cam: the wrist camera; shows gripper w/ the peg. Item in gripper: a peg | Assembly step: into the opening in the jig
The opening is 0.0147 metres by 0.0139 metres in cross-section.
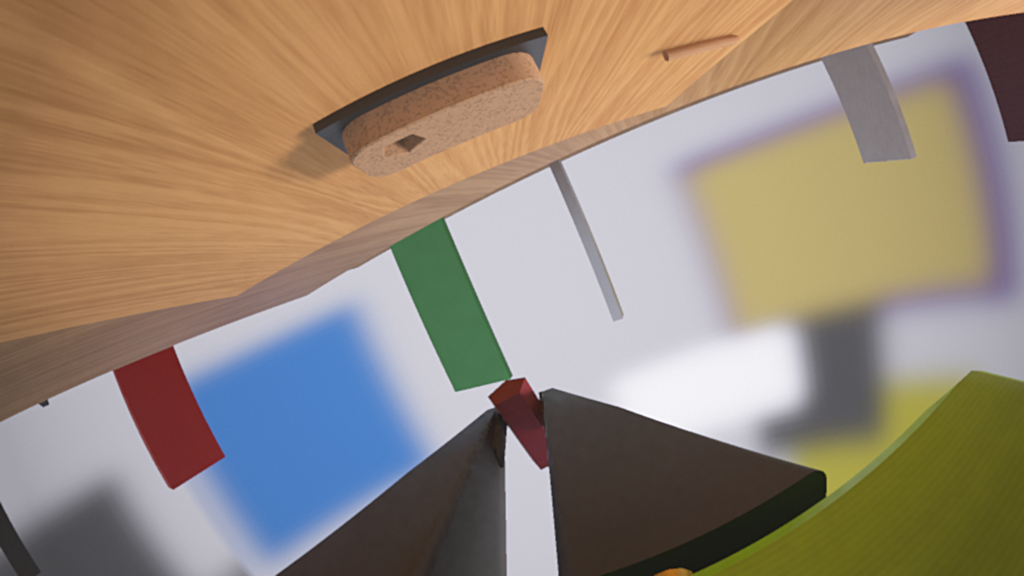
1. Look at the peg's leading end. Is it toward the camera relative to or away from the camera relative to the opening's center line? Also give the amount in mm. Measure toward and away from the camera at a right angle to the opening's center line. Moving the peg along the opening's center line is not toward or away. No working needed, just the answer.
toward, 1 mm
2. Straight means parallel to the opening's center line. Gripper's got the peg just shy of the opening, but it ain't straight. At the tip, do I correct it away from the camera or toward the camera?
Away
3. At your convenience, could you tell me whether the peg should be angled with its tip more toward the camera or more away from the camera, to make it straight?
Away
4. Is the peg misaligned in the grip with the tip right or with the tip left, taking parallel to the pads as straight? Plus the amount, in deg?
left, 9°
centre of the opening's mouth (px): (403, 146)
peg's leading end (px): (506, 390)
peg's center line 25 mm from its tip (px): (542, 444)
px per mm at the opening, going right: 3.2
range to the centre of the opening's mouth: 12.5 cm
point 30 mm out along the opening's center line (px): (438, 232)
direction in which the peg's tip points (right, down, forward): [-0.49, -0.85, -0.21]
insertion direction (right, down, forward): [-0.39, -0.92, -0.09]
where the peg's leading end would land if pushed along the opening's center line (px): (401, 145)
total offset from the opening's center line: 1 mm
